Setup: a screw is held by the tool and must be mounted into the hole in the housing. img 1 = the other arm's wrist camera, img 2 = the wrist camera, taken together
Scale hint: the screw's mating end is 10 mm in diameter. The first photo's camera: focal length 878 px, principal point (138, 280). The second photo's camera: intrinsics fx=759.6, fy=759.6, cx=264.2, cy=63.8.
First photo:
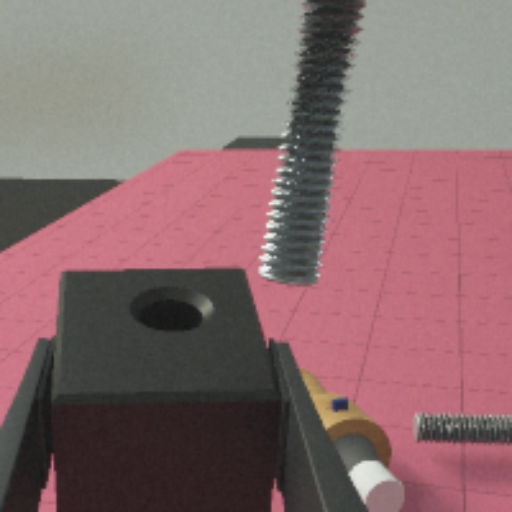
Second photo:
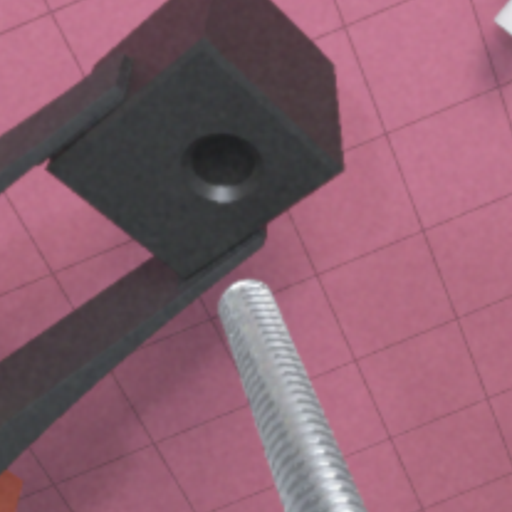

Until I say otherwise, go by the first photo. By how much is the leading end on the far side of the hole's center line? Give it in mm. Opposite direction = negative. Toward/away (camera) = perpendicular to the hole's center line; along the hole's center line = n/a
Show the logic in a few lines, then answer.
The first photo: leading end at (287, 279), hole at (171, 308)
The second photo: leading end at (244, 301), hole at (222, 168)
Let g be the gap along the axis, d the offset away from the first photo's camera, and s the offset to the right in the first photo
s ≈ 19.2 mm
In the first photo it looks 5.3 mm out along the axis: 0.85 g + 0.53 d - 0.04 s = 5.3
In the second photo it looks 22.4 mm out along the axis: 0.6 g - 0.52 d + 0.6 s = 22.4
Solving: g = 11.7 mm, d = -7.4 mm
Answer: -7.4
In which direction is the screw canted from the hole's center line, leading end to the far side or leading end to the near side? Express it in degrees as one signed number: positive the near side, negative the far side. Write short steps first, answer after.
If it were straight, the screw would be seen about 60° from end-on
It's seen about 79° from end-on
Its rear end leans 79 - 60 = 19° to the far side, so its leading end points to the near side
Answer: 19
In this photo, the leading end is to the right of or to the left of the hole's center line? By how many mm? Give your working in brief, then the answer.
Leading end at (287, 279), hole at (171, 308)
Gap along the axis ≈ 11.7 mm
Pushed straight in, it lands at (281, 339)
Its miss has a component of 111.6 px right
Scale that way ≈ 5.82 px/mm
Offset = 111.6 / 5.82 = 19.2 mm
Answer: right, 19.2 mm
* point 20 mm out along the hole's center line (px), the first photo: (174, 206)
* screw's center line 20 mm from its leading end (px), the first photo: (308, 155)
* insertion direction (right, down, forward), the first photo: [-0.01, 0.86, 0.51]
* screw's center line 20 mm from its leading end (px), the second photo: (277, 387)
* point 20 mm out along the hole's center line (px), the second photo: (211, 247)
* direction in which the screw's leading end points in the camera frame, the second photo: [-0.27, -0.38, 0.89]
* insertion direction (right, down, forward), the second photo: [0.03, -0.49, 0.87]
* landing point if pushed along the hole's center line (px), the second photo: (248, 254)
